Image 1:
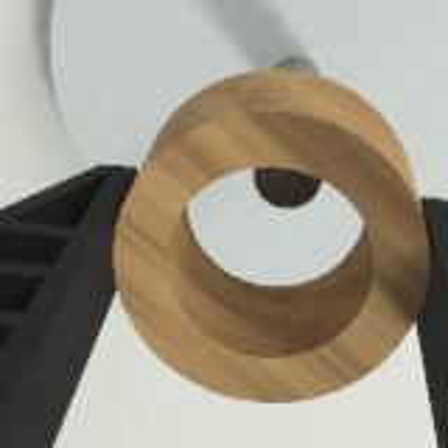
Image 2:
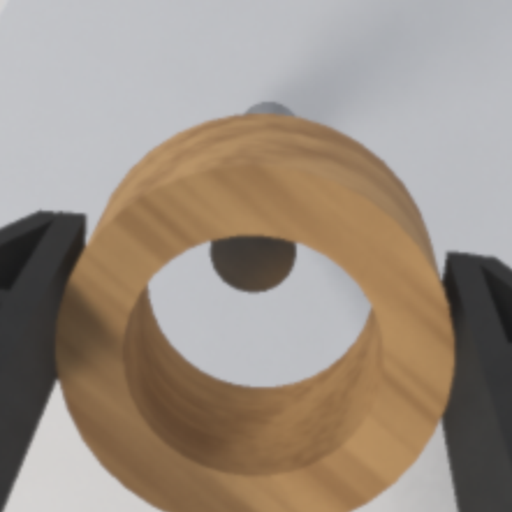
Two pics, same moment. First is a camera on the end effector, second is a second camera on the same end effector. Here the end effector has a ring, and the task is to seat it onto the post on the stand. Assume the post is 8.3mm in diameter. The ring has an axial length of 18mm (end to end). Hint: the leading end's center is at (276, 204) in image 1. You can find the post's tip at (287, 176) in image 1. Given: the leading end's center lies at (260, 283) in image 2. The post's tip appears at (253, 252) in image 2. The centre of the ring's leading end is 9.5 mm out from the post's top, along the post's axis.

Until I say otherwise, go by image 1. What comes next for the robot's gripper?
It's lined up and straight, so slide it straight on.
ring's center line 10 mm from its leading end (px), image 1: (272, 237)
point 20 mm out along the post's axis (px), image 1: (282, 237)
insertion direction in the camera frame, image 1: [0.08, -0.40, 0.91]
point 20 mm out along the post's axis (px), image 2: (243, 328)
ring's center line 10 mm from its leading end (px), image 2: (256, 324)
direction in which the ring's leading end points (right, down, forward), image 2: [0.08, -0.38, 0.92]
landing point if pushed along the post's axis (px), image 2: (264, 250)
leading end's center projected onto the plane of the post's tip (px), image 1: (279, 177)

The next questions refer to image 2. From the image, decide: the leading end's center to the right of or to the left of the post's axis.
right
